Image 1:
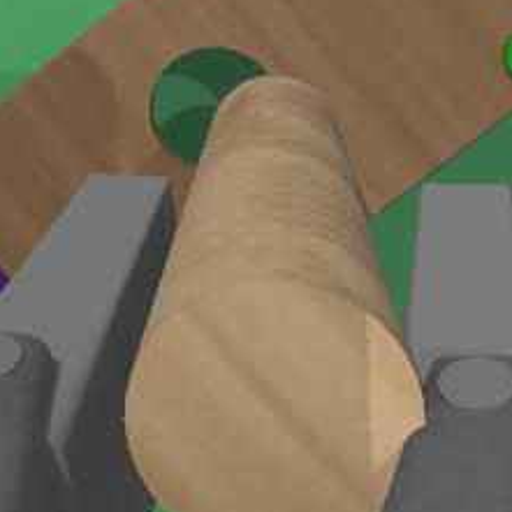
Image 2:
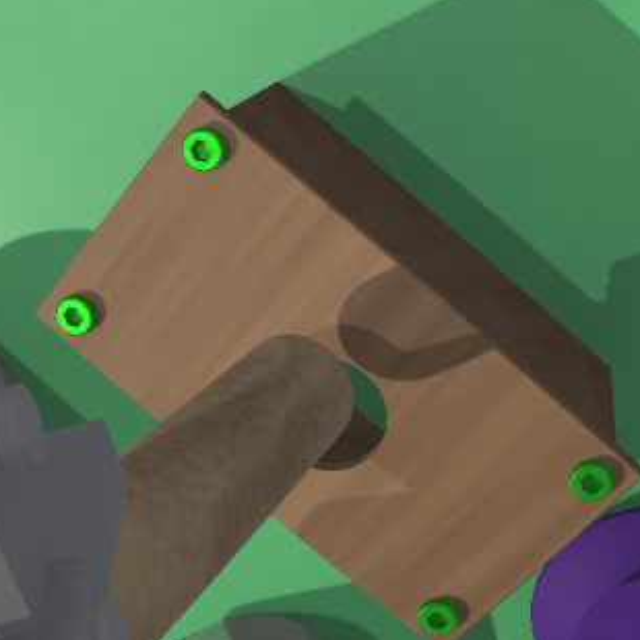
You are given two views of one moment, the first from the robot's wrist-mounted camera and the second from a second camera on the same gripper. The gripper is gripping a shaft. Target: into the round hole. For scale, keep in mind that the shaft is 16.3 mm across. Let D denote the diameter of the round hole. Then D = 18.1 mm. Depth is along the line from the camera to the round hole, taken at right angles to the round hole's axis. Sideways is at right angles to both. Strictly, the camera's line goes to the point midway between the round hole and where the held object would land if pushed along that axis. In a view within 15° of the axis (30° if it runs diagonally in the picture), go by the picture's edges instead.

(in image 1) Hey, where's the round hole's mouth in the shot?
(216, 112)

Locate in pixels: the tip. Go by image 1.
(275, 139)

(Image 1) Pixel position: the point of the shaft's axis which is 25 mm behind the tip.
(274, 178)

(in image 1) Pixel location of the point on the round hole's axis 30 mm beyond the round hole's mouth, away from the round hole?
(188, 184)

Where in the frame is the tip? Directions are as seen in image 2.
(295, 392)

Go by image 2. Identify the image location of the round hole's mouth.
(325, 415)

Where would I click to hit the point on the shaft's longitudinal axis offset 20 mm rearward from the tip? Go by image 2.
(236, 450)

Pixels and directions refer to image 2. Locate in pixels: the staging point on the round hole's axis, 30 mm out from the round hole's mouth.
(276, 514)

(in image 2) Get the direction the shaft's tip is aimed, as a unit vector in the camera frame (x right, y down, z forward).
[0.39, -0.24, 0.89]

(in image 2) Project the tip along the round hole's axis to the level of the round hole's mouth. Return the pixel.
(314, 360)

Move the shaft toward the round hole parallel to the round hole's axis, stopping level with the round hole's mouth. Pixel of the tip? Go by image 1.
(280, 114)

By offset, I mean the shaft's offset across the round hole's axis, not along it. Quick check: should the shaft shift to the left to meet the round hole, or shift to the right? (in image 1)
It should shift to the left.

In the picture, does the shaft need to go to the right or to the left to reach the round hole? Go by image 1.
It needs to go to the left.

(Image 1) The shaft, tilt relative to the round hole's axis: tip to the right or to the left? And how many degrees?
1.1 deg left

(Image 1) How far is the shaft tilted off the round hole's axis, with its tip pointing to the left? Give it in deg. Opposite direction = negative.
1.1

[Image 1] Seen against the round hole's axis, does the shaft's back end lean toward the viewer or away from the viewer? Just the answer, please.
Toward

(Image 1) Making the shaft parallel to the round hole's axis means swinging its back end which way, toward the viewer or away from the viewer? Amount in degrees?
7.9 deg away

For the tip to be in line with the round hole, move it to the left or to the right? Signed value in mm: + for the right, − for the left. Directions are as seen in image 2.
5
